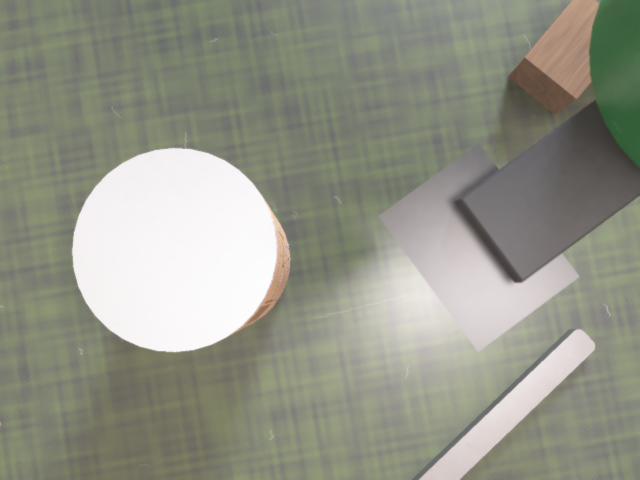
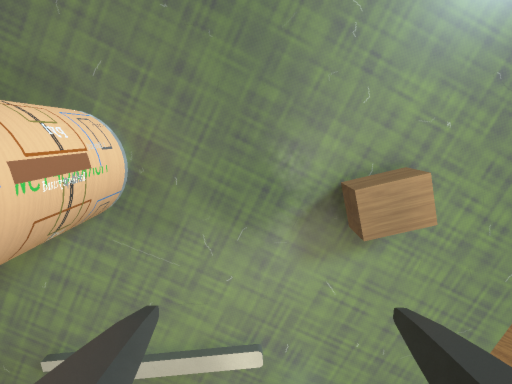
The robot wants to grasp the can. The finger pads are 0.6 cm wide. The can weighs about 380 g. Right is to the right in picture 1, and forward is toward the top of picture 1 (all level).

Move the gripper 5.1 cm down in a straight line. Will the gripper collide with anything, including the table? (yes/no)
no
